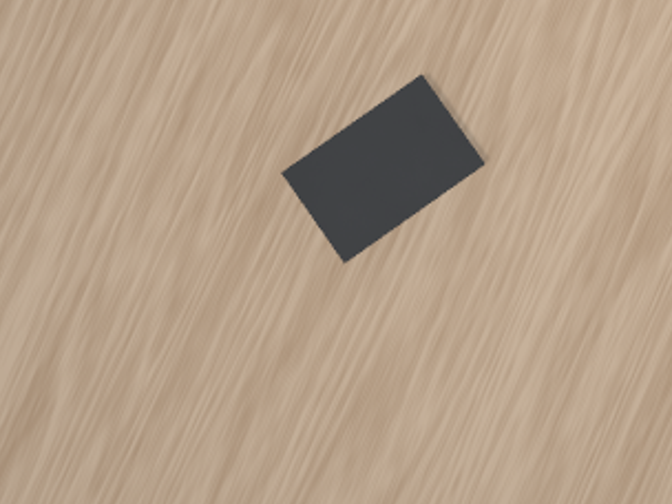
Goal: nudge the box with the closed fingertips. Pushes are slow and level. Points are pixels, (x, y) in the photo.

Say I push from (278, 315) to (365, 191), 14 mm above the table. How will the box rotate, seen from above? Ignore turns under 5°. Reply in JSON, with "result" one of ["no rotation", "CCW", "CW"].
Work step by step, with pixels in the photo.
In the photo, it goes mostly up.
The center of mass is at (383, 167).
The push's line passes through the center of mass.
Pushing up, through the center of mass, slides it with almost no turn.
Answer: {"result": "no rotation"}
